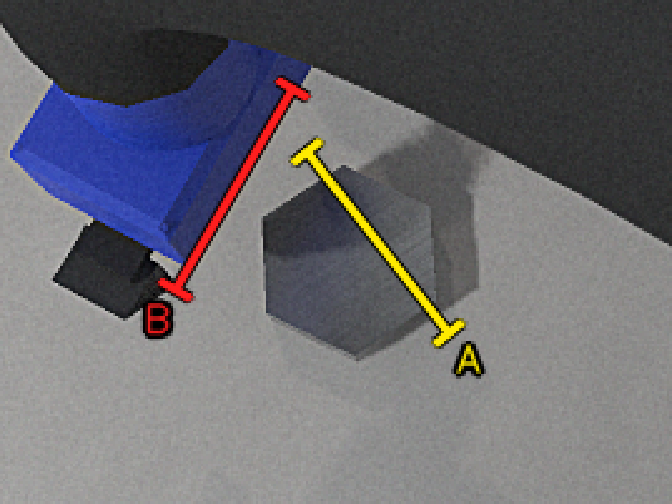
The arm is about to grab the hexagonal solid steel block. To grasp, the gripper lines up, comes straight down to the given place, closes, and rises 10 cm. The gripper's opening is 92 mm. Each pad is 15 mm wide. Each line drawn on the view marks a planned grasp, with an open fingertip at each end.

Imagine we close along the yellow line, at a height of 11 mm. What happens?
It's held firmly, and lifts cleanly.
